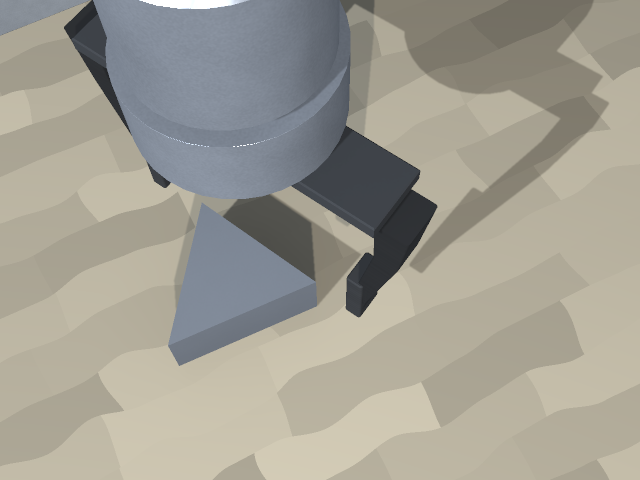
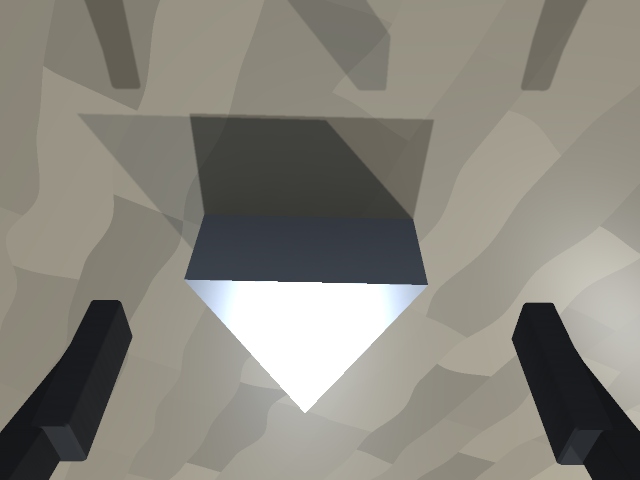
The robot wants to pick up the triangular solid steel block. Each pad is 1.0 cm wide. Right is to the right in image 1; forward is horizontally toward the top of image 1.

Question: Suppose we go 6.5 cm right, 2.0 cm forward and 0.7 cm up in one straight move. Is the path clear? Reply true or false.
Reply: true
